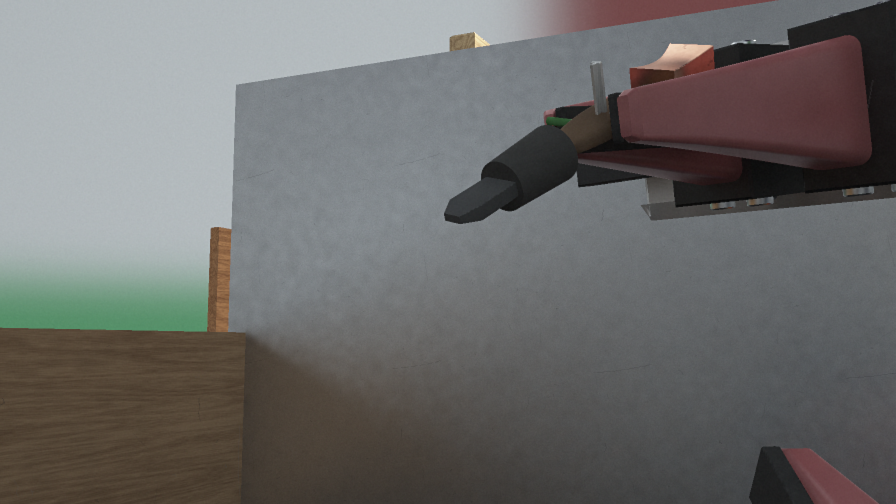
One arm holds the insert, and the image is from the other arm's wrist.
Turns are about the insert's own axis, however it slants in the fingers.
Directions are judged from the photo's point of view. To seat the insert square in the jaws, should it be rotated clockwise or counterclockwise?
counterclockwise
